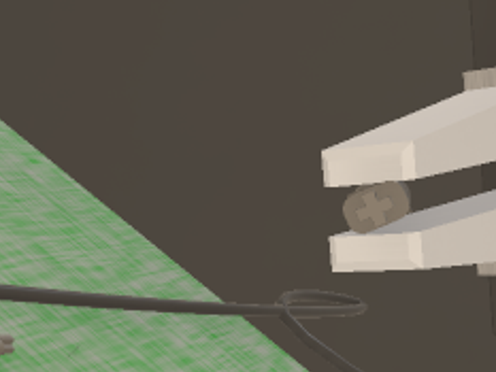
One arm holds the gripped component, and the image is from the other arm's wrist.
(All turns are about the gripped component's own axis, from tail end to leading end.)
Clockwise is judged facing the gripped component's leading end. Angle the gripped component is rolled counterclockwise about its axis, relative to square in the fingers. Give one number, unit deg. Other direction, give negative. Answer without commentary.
18
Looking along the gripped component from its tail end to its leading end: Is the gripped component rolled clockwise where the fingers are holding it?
Yes
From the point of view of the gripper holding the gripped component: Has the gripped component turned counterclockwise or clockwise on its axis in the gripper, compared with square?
Clockwise
